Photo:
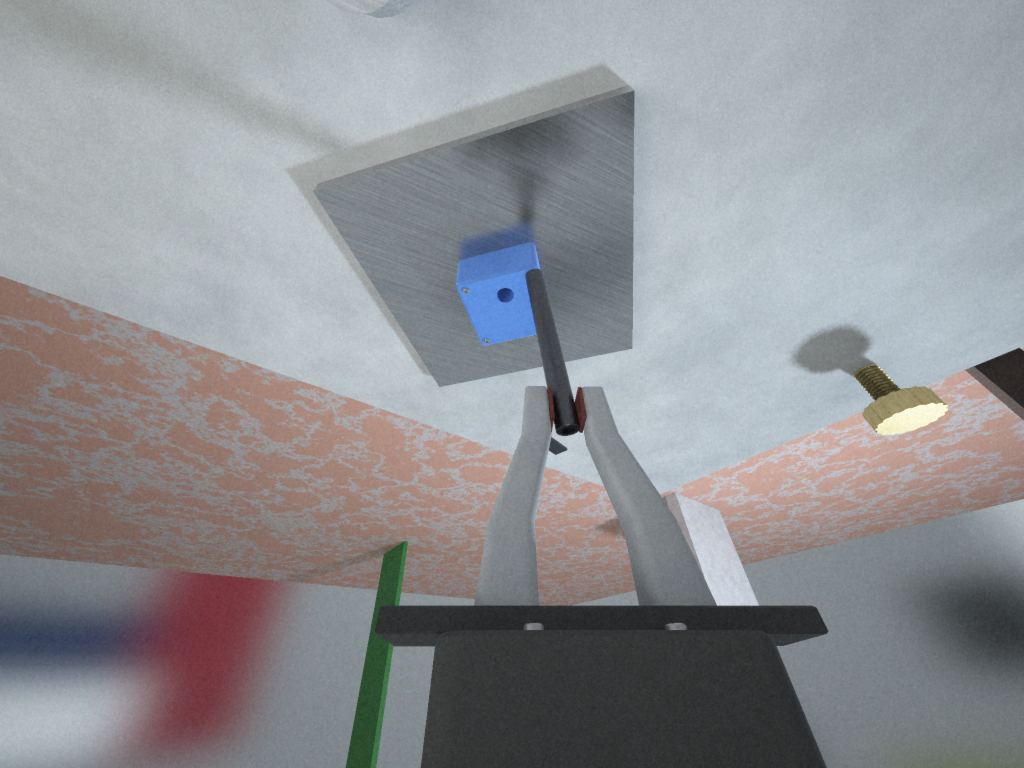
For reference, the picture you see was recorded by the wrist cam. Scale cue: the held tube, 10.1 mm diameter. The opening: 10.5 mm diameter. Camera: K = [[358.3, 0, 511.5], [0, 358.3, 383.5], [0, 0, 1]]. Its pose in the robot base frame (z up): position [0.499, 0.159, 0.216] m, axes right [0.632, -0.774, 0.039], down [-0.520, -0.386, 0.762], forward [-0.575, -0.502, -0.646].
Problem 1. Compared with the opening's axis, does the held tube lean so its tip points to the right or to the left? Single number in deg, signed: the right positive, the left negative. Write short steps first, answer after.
Tip at (534, 276)
50 mm back along its center line: (549, 345)
If it were straight, that would be at (542, 337)
The difference has a component of 6.5 px to the right
At about 2.15 px/mm, that's 6.5 / 2.15 = 3.0 mm
Its back end leans asin(3.0 / 50) = 3° that way, so its tip points to the left
Answer: -3
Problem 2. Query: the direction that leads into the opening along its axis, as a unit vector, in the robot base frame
[0.00, 0.00, -1.00]
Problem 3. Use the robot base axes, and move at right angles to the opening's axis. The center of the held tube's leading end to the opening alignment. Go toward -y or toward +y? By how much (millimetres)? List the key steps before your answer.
Move to the right ≈ -17.5 mm, along [0.70, -0.71, 0.00]
Move away from the viewer ≈ 16.2 mm, along [-0.71, -0.70, 0.00]
y: -17.5 × -0.71 + 16.2 × -0.7 = 1.1 mm
Answer: +y, 1.1 mm
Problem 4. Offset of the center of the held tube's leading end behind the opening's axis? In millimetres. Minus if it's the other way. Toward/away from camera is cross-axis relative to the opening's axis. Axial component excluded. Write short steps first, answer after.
Tip at (534, 276), opening at (505, 295)
Gap along the axis ≈ 7.5 mm
Pushed straight in, it lands at (533, 268)
Its miss has a component of 23.9 px toward the viewer
Scale that way ≈ 1.48 px/mm
Offset = 23.9 / 1.48 = 16.1 mm
Answer: -16.1
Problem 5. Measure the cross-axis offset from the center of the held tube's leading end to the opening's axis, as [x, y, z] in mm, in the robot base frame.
[-23.8, 1.2, 0.0]
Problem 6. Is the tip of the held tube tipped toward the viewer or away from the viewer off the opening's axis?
toward
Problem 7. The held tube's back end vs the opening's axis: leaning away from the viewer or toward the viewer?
away
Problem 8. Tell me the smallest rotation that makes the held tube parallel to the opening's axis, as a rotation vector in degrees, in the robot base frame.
[-7, 2, 0]
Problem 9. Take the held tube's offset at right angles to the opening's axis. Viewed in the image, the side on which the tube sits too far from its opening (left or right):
Right
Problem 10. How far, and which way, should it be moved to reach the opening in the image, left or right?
17.5 mm left
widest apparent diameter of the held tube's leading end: 18 px
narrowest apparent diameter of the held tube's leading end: 14 px
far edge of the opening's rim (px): (506, 302)
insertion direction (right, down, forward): [-0.04, -0.76, 0.65]
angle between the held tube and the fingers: 11 degrees
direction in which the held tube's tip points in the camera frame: [-0.11, -0.82, 0.56]
